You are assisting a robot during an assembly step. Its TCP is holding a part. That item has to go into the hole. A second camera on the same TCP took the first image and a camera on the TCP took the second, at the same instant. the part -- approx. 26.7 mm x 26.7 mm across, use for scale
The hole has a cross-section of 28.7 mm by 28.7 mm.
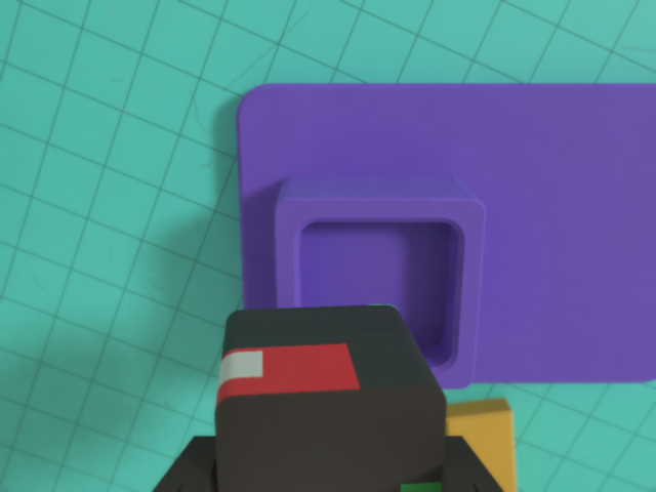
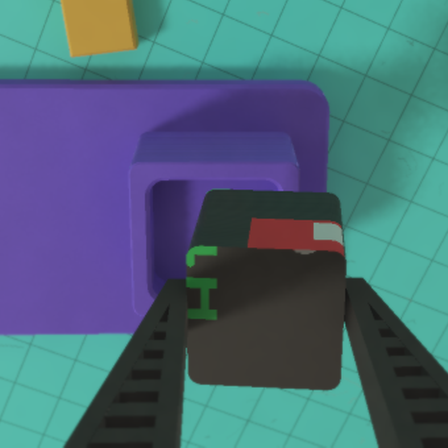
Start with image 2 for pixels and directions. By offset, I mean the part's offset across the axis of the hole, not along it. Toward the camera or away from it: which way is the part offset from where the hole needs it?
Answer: Toward
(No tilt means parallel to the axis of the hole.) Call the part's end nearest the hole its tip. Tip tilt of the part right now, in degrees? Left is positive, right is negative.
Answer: -6°
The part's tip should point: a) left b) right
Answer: a
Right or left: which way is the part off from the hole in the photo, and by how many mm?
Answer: Right, 12 mm
